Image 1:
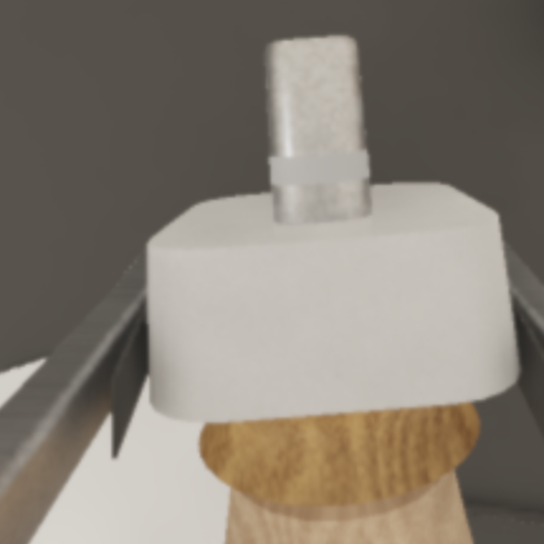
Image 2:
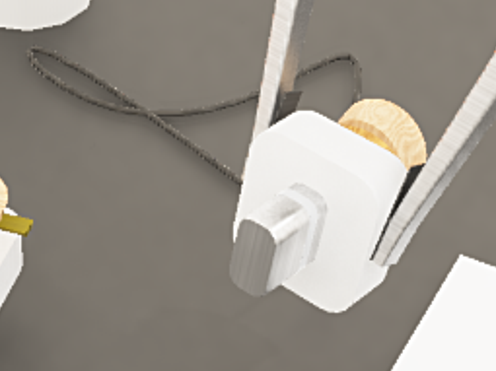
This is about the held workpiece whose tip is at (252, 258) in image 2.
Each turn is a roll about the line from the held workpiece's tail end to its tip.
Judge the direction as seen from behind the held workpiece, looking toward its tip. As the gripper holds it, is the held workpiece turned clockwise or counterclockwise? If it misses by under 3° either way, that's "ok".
ok
